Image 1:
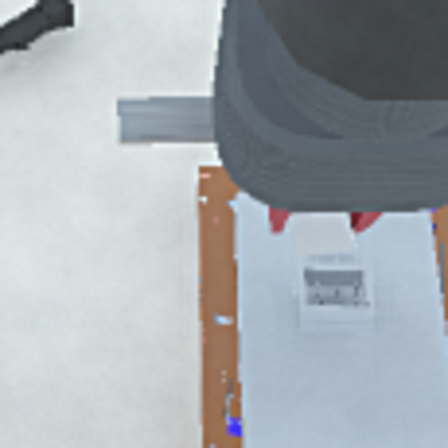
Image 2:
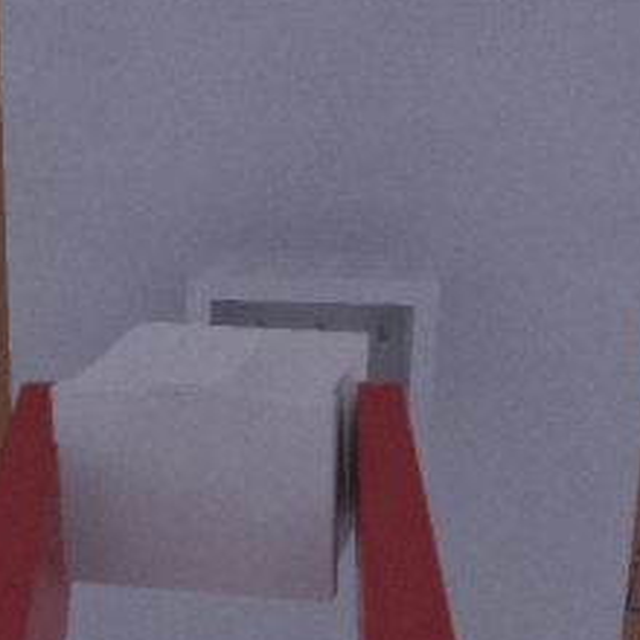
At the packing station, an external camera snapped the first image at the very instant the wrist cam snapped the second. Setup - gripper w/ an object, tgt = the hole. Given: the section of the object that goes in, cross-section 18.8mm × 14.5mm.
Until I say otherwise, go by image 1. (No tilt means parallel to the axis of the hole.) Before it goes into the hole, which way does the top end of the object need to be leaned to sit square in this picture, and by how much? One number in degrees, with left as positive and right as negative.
-12°

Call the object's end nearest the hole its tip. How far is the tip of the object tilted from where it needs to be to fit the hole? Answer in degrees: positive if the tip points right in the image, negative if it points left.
+12°

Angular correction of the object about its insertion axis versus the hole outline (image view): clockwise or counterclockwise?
clockwise

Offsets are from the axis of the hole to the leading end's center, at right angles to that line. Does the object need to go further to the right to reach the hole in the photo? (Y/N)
Y

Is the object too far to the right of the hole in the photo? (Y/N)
N

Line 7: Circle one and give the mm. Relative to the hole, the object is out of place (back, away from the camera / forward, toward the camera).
Back, away from the camera, 2.4 mm

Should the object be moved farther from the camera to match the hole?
No

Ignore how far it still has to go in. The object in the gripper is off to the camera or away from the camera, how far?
Away from the camera, 2.4 mm.
